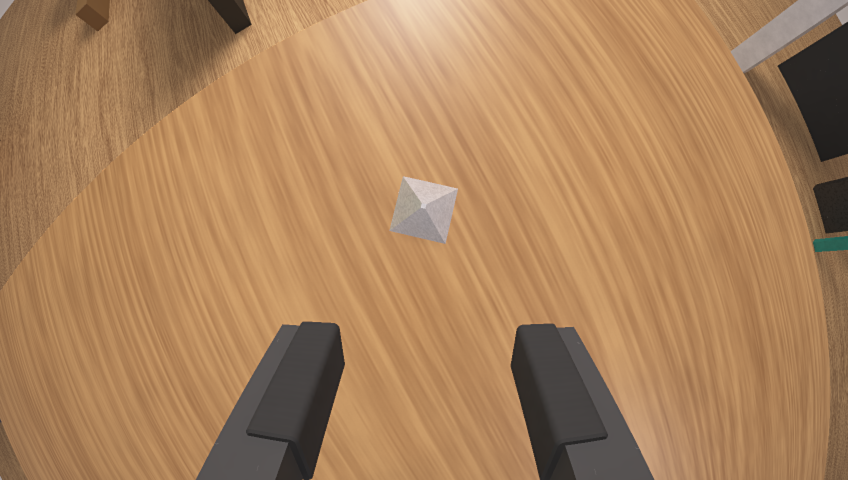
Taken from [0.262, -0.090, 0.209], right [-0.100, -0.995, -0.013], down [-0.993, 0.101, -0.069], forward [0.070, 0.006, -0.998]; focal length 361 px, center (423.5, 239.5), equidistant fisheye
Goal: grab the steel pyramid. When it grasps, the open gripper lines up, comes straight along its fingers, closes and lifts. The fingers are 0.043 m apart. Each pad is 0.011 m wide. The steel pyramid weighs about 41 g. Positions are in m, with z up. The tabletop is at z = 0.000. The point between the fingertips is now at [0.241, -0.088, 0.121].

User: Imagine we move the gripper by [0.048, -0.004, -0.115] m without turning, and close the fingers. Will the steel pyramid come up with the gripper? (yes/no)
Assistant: no
